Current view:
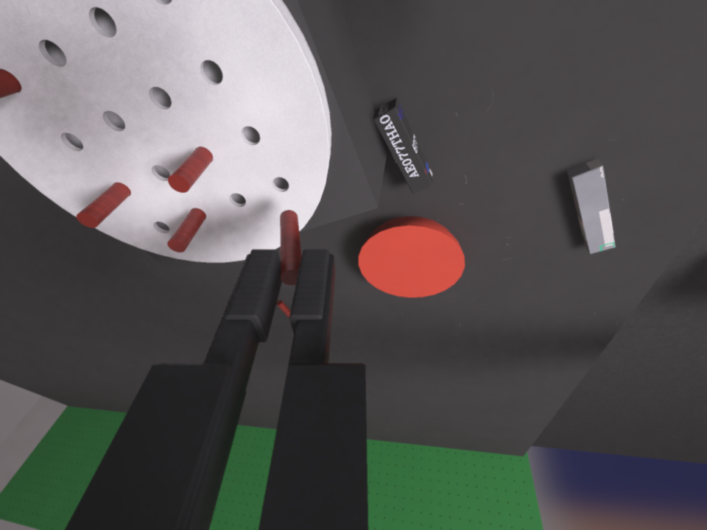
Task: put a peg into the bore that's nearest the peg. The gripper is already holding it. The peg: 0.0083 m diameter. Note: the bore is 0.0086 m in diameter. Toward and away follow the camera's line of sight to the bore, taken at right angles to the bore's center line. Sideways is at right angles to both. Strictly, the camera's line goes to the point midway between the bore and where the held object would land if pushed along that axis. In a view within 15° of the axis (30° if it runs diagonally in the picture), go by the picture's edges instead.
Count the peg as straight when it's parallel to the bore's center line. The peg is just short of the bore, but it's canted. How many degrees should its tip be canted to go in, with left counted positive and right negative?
-10°
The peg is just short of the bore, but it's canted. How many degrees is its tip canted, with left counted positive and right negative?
+10°
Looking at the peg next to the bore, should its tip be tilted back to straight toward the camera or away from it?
Its tip should be tilted back toward the camera.
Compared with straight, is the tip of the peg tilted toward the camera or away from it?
The tip is tilted 6° away from the camera.
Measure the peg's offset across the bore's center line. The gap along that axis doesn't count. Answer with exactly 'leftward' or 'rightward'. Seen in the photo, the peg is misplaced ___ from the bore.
rightward
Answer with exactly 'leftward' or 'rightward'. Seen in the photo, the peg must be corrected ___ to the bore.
leftward
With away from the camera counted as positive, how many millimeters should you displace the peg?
-1.5 mm
